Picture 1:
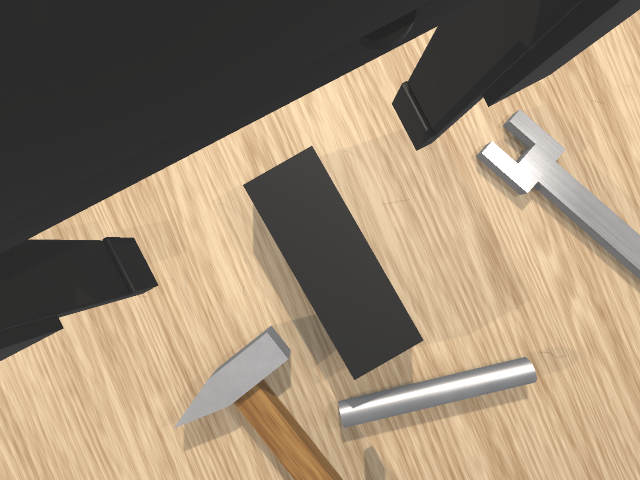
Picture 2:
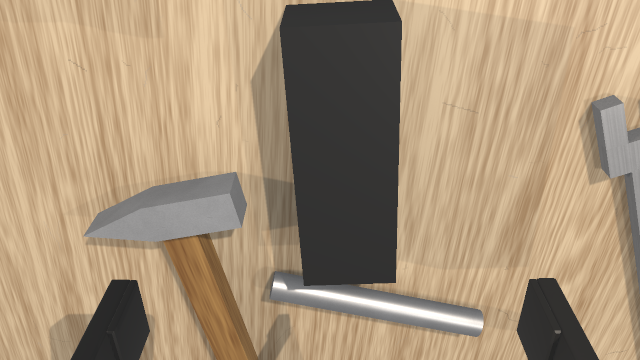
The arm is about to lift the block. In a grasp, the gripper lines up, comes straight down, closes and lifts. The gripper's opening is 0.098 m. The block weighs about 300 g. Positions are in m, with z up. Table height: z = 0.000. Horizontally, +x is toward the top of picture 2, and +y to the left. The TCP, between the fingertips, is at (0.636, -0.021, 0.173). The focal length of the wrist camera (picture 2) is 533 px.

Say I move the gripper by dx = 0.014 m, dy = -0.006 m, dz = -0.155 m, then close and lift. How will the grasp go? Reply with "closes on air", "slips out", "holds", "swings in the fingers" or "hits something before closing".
holds
